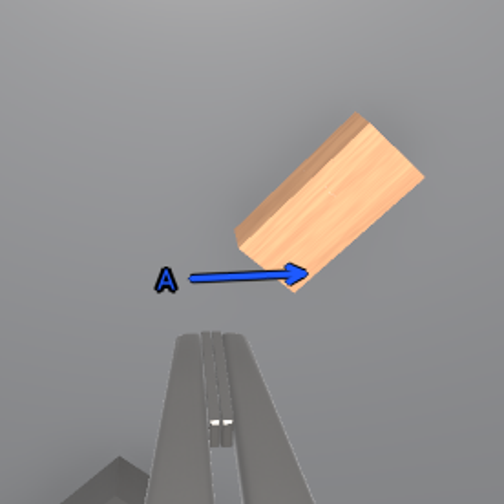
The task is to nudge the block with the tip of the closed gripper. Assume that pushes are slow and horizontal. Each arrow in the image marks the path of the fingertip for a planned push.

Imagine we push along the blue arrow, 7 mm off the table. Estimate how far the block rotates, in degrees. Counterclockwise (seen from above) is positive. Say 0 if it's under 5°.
24
